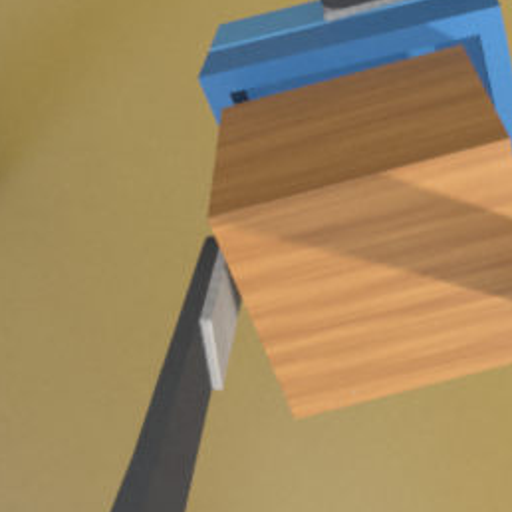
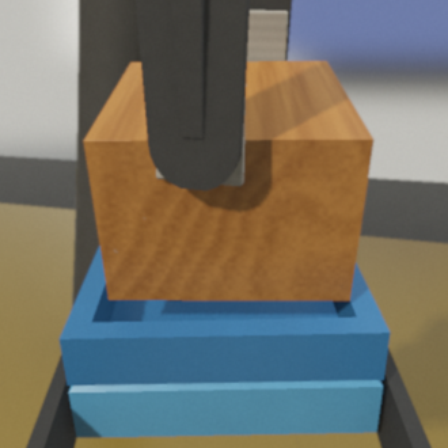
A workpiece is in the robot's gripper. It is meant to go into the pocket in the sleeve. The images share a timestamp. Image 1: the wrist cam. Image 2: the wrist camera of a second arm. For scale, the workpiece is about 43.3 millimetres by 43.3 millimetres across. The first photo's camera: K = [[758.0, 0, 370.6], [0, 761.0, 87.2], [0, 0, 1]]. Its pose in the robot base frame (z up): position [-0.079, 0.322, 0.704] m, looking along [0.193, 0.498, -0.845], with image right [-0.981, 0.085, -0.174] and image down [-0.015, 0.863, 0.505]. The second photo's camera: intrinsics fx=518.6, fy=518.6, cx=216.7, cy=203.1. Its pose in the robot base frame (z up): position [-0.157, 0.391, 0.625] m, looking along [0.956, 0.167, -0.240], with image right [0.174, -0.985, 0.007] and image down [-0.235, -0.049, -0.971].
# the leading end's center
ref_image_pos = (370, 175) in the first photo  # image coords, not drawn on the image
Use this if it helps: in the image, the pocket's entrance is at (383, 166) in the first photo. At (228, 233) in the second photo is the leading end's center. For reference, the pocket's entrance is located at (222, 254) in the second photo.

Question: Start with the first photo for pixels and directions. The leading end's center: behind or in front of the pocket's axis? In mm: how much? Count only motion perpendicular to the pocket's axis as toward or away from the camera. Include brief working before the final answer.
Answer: The first photo: leading end at (370, 175), pocket at (383, 166)
The second photo: leading end at (228, 233), pocket at (222, 254)
Let g be the gap along the axis, d the offset away from the first photo's camera, and s the offset to the right in the first photo
s ≈ -2.5 mm
In the first photo it looks 1.5 mm out along the axis: 0.59 g + 0.81 d + 0.01 s = 1.5
In the second photo it looks 4.4 mm out along the axis: 0.87 g + 0.12 d - 0.48 s = 4.4
Solving: g = 3.8 mm, d = -0.9 mm
=> 0.9 mm in front

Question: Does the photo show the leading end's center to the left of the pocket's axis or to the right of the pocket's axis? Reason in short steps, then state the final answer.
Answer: Leading end at (370, 175), pocket at (383, 166)
Gap along the axis ≈ 3.8 mm
Pushed straight in, it lands at (370, 163)
Its miss has a component of 13.2 px to the left
Scale that way ≈ 5.2 px/mm
Offset = 13.2 / 5.2 = 2.5 mm
=> left

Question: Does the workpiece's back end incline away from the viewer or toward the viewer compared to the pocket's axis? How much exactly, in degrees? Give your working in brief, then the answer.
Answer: Leading end at (370, 175)
30 mm back along its center line: (391, 286)
If it were straight, that would be at (370, 292)
The difference has a component of 5.1 px toward the viewer
At about 4.81 px/mm, that's 5.1 / 4.81 = 1.1 mm
Its back end leans asin(1.1 / 30) = 2° that way, so its leading end points away from the viewer
=> 2 degrees toward

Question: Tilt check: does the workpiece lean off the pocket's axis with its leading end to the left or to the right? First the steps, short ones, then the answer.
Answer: Leading end at (370, 175)
30 mm back along its center line: (391, 286)
If it were straight, that would be at (370, 292)
The difference has a component of 21.3 px to the right
At about 6.53 px/mm, that's 21.3 / 6.53 = 3.3 mm
Its back end leans asin(3.3 / 30) = 6° that way, so its leading end points to the left
=> left

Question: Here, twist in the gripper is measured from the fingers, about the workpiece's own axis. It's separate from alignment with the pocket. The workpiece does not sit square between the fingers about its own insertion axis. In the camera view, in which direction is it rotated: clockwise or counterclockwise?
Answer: Counterclockwise

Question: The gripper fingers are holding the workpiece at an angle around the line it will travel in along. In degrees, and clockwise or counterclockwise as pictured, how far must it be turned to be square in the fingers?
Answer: 12 degrees, clockwise
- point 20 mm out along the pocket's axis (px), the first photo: (385, 236)
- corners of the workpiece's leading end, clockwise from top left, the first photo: (221, 108), (462, 44), (500, 233), (292, 288)
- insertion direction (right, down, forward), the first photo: [0.00, -0.50, 0.87]
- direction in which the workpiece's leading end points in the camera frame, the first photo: [-0.11, -0.46, 0.88]
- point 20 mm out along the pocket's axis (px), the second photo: (220, 166)
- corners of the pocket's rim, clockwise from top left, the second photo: (131, 211), (312, 207), (357, 317), (91, 322)
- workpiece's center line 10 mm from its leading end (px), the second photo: (228, 193)
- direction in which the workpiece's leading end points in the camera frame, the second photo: [0.01, 0.86, 0.51]
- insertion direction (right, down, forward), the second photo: [0.02, 0.91, 0.40]
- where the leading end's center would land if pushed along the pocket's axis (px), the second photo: (228, 249)

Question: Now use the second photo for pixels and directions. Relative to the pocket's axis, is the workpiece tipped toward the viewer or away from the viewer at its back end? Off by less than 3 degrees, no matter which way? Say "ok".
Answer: toward

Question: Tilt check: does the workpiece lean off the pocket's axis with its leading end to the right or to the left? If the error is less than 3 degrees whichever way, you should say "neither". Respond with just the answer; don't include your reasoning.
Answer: neither
